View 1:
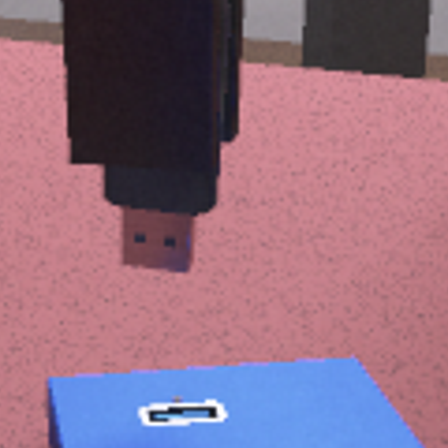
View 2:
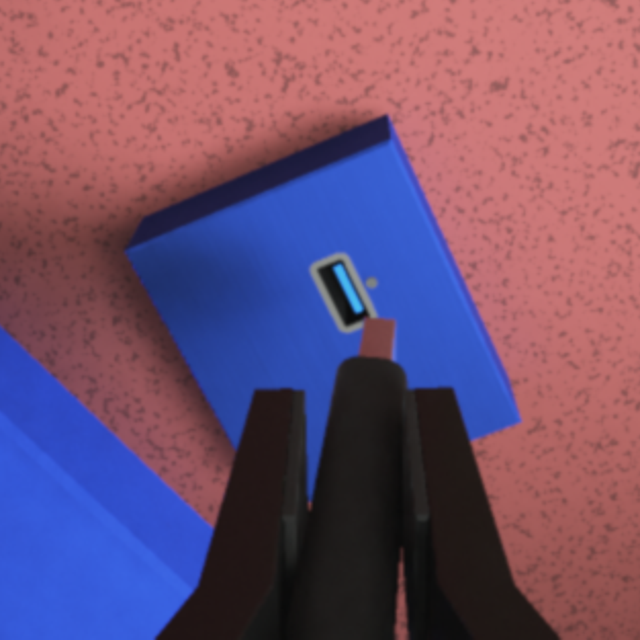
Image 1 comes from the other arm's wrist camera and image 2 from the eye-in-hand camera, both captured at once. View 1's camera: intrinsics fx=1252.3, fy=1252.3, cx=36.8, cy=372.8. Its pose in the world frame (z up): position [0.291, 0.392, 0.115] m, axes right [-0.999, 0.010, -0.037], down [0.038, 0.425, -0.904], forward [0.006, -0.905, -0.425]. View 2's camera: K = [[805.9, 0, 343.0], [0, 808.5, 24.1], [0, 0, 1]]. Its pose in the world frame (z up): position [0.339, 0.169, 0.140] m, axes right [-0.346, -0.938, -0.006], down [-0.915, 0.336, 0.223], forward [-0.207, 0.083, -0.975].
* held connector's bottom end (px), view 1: (157, 264)
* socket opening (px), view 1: (182, 413)
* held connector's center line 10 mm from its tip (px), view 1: (159, 211)
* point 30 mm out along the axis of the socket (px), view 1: (184, 252)
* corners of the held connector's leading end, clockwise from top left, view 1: (127, 253), (194, 262), (188, 274), (120, 265)
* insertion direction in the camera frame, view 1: [0.04, 0.90, 0.43]
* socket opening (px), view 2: (343, 293)
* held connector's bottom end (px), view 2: (380, 353)
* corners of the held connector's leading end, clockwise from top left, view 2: (364, 315), (396, 318), (395, 389), (364, 387)
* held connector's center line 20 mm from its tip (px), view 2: (365, 466)
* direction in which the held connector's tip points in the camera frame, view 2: [0.13, -0.28, 0.95]
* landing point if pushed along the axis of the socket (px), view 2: (374, 261)
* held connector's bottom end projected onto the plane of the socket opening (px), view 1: (156, 396)
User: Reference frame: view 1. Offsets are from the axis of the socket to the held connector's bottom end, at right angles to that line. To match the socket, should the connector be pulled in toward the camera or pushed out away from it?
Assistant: Pulled in
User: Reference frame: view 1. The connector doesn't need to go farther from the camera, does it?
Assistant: No, it doesn't.
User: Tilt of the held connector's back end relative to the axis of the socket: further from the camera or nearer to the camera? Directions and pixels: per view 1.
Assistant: nearer
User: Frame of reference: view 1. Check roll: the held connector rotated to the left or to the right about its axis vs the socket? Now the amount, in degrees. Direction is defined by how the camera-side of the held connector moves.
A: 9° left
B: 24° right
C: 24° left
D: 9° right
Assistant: C
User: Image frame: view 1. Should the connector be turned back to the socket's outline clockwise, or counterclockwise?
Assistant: counterclockwise
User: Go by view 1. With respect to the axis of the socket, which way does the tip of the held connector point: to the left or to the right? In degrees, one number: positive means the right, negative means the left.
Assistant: -2
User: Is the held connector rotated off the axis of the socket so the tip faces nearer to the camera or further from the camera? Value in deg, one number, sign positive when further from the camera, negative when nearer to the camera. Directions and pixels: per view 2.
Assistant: -3
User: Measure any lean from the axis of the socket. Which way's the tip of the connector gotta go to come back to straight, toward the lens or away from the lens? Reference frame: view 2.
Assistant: Away
